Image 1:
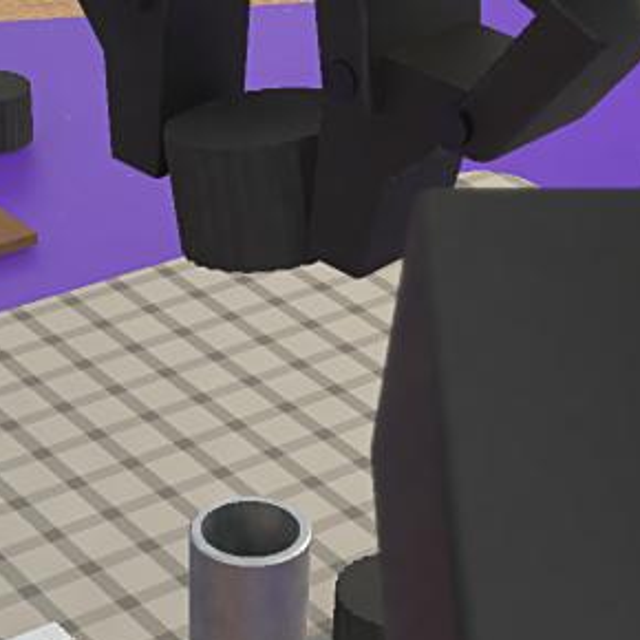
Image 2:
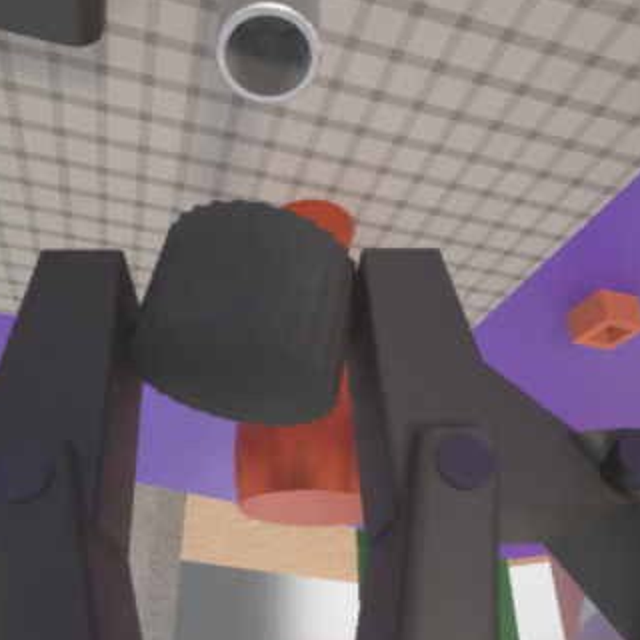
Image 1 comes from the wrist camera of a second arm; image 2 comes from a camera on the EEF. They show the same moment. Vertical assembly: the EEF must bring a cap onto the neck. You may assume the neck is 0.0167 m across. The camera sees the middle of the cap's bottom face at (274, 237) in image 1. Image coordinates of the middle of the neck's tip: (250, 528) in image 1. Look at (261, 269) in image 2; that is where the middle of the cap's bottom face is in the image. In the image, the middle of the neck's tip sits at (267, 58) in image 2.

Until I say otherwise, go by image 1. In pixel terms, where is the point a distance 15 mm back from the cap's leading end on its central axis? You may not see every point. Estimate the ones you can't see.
(259, 118)
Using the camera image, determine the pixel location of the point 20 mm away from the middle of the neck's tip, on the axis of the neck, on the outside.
(253, 402)
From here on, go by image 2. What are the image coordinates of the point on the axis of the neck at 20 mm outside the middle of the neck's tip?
(263, 149)
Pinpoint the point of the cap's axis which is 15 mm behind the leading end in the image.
(231, 381)
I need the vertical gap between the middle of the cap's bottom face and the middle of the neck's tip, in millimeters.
42.8 mm
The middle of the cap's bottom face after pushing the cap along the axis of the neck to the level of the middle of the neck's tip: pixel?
(272, 42)
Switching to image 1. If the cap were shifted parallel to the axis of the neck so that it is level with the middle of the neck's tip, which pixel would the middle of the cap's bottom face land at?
(266, 522)
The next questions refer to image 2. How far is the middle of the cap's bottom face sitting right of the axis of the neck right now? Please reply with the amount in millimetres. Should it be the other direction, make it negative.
0.5
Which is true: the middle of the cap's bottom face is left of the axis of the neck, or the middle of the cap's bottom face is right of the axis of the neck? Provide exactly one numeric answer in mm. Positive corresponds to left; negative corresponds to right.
-0.5
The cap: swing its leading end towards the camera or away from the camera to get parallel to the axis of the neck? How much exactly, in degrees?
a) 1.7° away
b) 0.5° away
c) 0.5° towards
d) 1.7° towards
a
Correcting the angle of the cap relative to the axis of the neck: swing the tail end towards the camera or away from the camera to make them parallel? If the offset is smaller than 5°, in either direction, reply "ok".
ok
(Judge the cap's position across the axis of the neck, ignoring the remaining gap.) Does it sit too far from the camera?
No.
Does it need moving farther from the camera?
Yes.
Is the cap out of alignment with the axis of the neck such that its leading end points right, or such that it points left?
right
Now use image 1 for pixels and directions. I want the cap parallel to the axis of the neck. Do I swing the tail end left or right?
right
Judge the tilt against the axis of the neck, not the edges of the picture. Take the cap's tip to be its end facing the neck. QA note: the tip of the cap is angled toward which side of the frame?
Right
